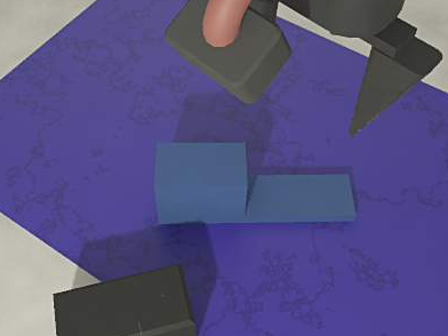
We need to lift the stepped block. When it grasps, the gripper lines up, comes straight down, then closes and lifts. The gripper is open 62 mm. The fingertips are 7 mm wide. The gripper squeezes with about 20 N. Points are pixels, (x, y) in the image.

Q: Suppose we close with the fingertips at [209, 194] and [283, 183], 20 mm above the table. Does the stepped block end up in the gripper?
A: No.
